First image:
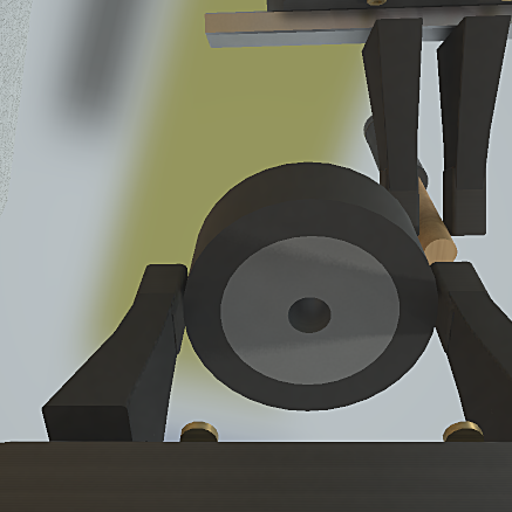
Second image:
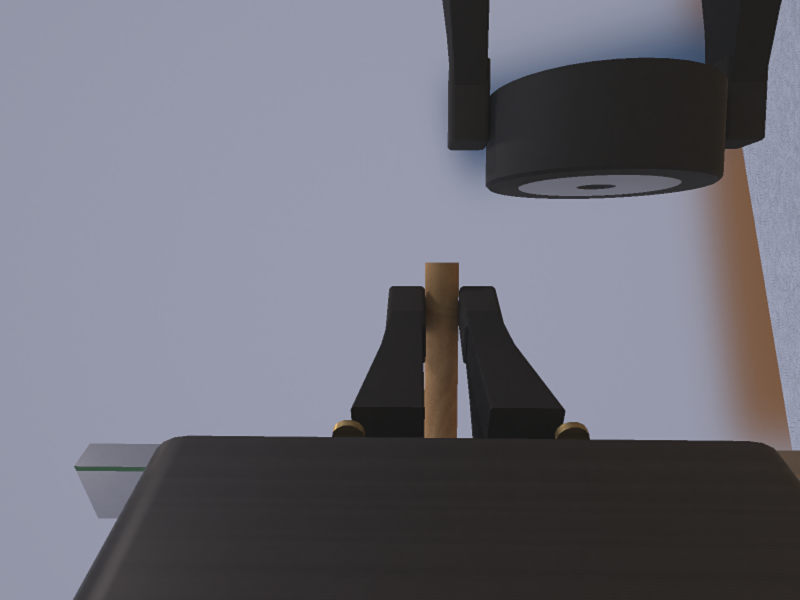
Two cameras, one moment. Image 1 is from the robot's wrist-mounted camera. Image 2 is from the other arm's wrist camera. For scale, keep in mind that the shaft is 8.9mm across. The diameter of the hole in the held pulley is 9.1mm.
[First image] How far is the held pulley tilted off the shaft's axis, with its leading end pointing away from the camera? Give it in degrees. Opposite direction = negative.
0
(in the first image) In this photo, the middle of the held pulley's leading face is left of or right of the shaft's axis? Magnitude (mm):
left, 33.1 mm
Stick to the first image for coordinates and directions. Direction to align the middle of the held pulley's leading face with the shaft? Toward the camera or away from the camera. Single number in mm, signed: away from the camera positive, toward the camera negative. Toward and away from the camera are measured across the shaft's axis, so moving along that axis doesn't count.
17.8
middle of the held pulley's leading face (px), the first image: (305, 266)
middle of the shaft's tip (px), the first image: (440, 253)
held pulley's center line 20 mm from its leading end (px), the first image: (309, 313)
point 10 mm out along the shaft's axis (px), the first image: (449, 272)
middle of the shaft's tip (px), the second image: (442, 262)
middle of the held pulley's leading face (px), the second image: (595, 186)
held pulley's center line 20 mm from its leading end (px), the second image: (598, 102)
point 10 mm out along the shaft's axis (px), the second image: (442, 223)
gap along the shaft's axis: 18.5 mm
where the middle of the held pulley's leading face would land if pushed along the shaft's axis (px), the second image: (593, 262)
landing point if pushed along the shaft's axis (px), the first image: (302, 231)
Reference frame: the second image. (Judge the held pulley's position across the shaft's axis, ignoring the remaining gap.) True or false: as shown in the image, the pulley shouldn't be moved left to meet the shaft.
False
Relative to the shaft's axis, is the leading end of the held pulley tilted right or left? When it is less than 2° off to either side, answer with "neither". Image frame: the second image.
neither
